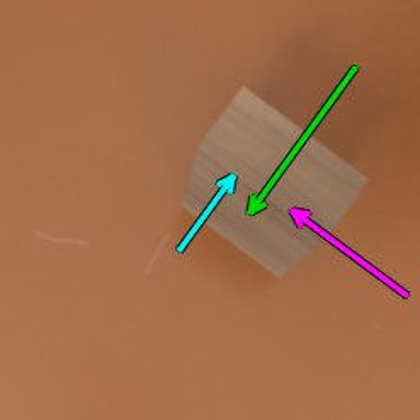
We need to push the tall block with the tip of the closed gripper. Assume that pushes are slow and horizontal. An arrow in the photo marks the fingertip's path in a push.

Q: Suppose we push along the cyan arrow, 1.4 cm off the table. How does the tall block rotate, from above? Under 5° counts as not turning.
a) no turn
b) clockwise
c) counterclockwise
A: b
